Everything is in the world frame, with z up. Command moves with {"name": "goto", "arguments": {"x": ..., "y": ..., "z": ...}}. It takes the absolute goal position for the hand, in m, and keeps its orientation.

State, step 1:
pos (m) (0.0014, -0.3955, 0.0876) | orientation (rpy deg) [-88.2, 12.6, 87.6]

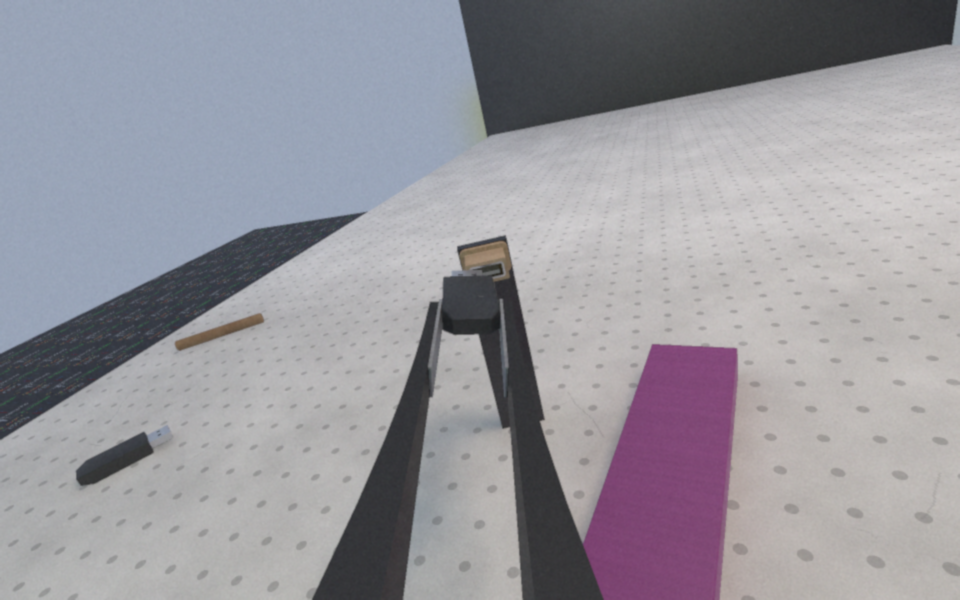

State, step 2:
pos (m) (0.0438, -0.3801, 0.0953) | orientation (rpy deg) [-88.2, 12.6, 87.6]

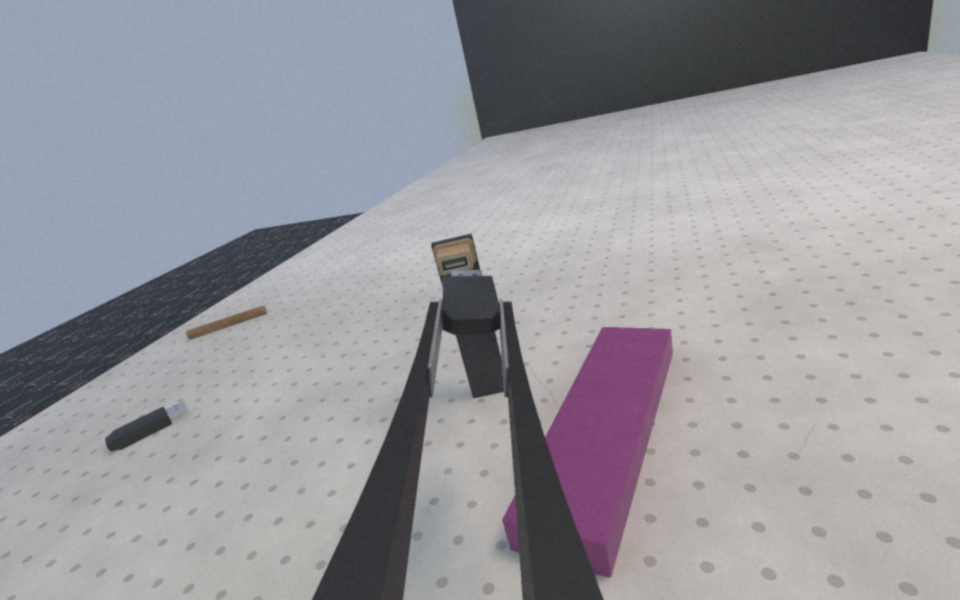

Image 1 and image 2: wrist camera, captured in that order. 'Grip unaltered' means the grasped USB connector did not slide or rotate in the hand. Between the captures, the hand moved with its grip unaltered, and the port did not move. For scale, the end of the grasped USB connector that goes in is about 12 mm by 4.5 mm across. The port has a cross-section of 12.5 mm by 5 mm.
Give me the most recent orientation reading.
[-88.2, 12.6, 87.6]
